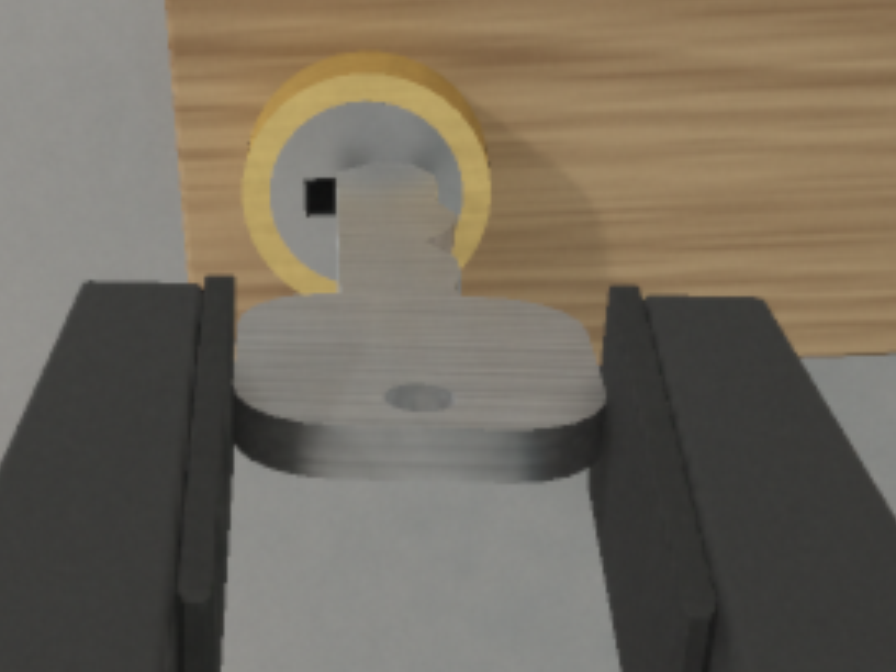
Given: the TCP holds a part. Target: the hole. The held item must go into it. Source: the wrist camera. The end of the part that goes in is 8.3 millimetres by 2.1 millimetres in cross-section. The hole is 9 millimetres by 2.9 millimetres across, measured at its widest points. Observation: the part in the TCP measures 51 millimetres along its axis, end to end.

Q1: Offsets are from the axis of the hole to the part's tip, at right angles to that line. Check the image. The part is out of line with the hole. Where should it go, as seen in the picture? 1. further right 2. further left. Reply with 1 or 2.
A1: 2
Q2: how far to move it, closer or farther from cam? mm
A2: farther, 2 mm
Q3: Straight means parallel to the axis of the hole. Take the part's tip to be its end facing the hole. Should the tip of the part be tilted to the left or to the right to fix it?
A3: The tip should be tilted to the right.
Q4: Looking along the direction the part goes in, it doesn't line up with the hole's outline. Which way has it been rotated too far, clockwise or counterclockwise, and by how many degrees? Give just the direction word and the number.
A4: clockwise 5
